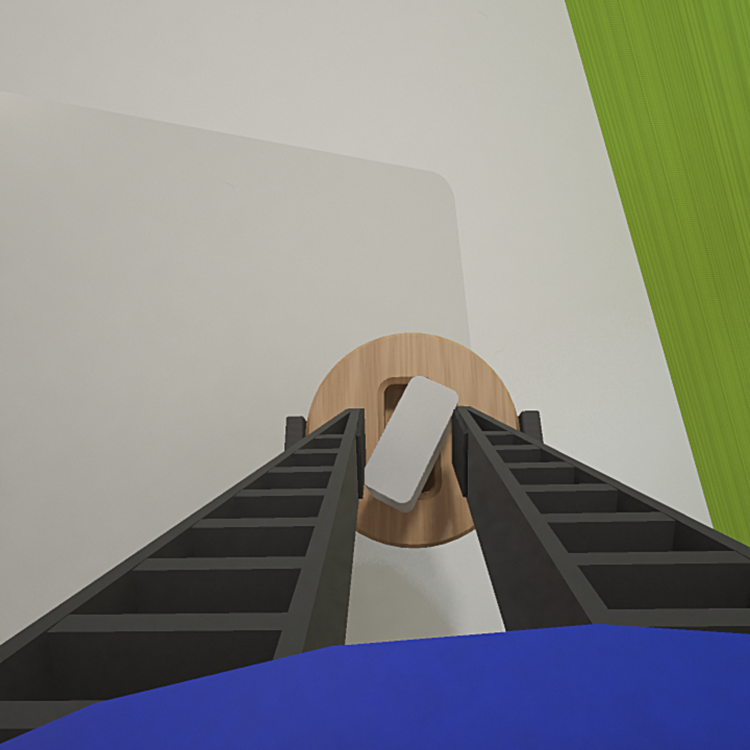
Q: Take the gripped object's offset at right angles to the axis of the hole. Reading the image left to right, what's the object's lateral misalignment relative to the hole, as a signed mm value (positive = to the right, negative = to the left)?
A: +1.1 mm

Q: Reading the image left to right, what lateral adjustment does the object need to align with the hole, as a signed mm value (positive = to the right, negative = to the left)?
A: -1.1 mm

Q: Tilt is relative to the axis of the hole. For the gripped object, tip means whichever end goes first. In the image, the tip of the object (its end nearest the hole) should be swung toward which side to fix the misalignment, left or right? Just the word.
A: left

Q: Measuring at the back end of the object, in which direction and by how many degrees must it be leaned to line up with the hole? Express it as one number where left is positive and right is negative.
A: -2°

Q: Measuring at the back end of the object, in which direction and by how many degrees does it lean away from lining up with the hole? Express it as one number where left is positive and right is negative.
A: +2°

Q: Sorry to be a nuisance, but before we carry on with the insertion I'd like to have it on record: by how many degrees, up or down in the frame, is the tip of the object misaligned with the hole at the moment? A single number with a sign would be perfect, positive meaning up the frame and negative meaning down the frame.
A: -9°

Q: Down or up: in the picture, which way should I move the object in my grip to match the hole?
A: up

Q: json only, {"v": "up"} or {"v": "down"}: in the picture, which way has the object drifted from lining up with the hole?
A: {"v": "down"}

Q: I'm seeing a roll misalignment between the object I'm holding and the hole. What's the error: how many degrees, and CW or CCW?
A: 28° CW

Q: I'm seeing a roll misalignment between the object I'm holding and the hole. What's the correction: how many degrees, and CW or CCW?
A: 28° CCW

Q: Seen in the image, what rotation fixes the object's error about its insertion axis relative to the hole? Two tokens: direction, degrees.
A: anticlockwise 28

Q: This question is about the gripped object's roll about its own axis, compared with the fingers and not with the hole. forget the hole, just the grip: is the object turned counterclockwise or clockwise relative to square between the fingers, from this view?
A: clockwise
